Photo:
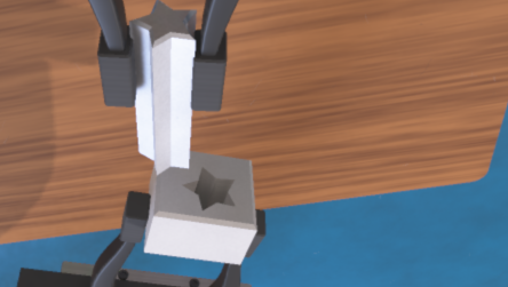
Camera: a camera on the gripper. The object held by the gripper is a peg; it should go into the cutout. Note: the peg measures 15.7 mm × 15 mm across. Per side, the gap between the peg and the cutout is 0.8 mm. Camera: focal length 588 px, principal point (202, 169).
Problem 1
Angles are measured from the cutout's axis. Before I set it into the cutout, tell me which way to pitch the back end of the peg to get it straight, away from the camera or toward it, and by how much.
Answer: Away from the camera by 12.7°
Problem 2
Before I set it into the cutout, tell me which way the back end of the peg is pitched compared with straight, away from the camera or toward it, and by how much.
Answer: Toward the camera by 12.7°
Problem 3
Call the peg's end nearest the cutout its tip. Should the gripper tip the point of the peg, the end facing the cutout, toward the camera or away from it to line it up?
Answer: Toward the camera
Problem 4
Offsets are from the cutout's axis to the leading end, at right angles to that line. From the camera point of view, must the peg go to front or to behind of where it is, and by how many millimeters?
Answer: To behind, 3.9 mm
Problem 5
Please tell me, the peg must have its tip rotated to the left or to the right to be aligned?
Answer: To the left.
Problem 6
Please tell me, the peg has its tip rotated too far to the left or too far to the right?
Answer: Too far to the right.
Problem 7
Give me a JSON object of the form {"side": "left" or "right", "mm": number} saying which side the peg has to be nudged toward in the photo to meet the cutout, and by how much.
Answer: {"side": "right", "mm": 16.5}
